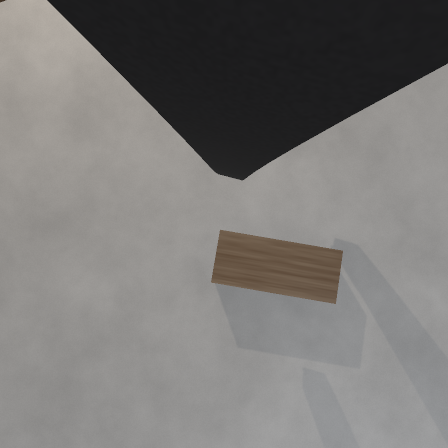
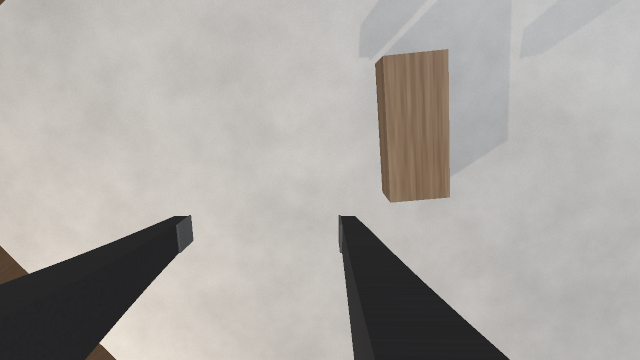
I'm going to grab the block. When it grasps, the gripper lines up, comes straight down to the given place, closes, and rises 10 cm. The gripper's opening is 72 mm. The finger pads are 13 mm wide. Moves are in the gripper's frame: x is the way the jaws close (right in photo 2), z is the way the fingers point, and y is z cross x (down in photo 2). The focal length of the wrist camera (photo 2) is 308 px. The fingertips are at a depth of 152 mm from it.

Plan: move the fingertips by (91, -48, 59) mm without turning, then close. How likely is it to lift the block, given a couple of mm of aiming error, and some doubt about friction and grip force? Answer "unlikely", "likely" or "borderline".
likely
